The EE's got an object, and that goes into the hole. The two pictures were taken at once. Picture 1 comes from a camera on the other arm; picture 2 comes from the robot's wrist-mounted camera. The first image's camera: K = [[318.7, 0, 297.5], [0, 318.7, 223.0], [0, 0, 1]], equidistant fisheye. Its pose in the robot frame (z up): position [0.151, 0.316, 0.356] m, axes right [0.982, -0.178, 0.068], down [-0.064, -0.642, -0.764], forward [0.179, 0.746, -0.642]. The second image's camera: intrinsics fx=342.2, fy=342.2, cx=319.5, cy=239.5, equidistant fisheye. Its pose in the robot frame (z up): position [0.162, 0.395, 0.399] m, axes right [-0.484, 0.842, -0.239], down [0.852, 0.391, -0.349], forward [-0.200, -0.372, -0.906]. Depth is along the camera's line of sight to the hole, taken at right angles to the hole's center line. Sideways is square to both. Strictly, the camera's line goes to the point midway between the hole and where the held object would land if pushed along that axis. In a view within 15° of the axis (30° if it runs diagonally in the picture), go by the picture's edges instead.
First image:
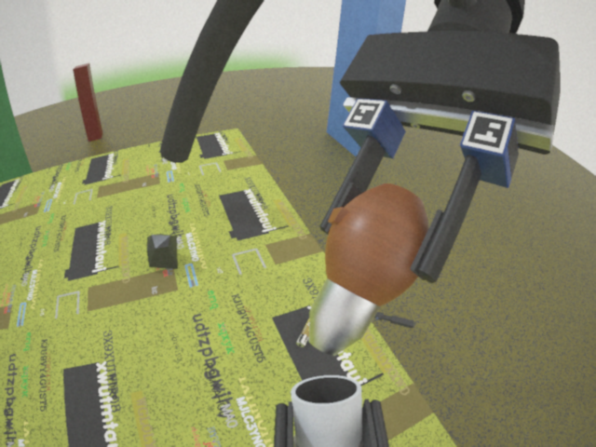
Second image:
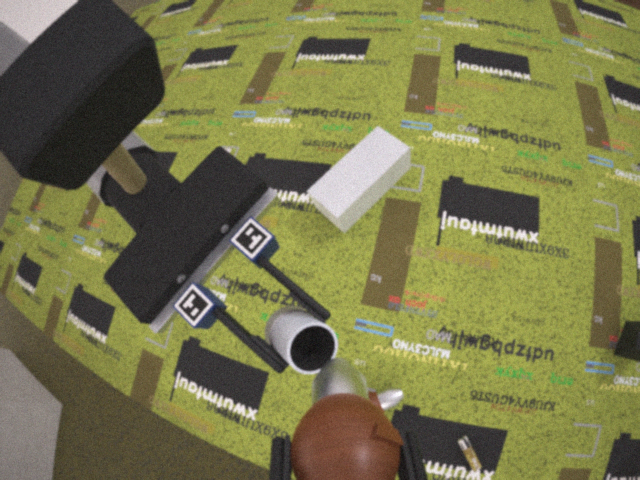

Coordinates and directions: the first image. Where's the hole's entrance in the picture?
(326, 389)
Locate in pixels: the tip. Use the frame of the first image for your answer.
(322, 347)
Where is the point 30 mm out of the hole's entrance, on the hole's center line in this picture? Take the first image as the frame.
(321, 314)
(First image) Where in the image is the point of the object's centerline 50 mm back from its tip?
(384, 232)
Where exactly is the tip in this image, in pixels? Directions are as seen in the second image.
(337, 366)
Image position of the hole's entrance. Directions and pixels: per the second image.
(313, 348)
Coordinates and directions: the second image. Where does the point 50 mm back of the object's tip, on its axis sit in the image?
(346, 466)
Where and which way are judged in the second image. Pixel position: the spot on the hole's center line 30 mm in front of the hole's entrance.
(343, 371)
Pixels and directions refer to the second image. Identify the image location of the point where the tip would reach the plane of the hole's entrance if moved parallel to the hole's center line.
(322, 356)
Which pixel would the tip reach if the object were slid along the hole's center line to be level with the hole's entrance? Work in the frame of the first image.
(324, 382)
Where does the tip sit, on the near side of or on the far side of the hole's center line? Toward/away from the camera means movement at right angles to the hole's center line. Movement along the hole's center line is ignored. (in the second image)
far side
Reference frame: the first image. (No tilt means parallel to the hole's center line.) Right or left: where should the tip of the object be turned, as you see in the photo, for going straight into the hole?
right
